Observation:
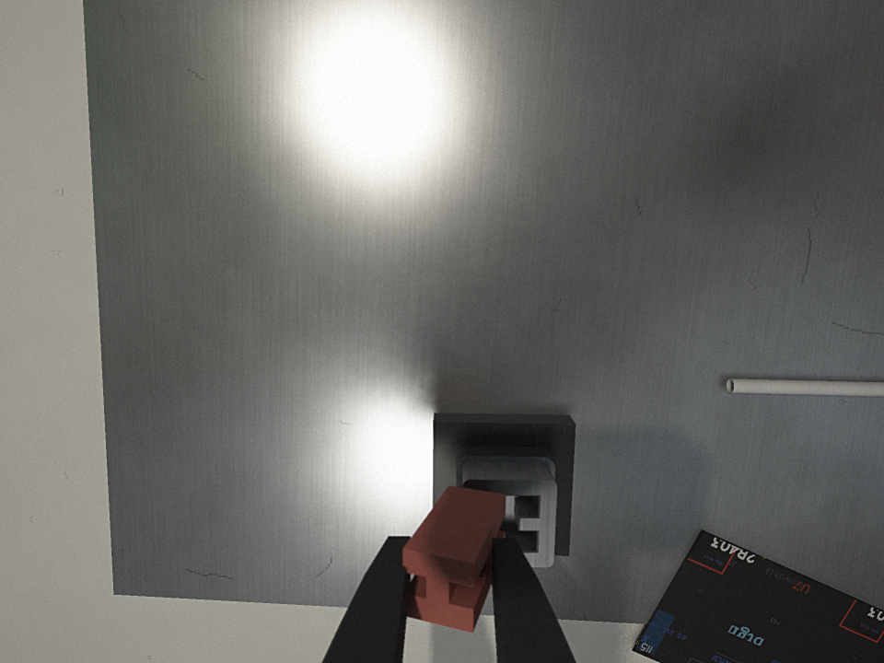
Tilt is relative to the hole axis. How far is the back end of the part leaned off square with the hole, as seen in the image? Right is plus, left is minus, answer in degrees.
-17°
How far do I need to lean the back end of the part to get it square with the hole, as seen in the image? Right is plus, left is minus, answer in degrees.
17°
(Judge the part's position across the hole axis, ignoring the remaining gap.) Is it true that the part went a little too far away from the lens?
No
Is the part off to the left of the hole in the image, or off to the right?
It's off to the left.
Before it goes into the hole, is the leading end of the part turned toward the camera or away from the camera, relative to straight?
away
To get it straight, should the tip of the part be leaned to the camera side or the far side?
Lean it 3° to the camera side.
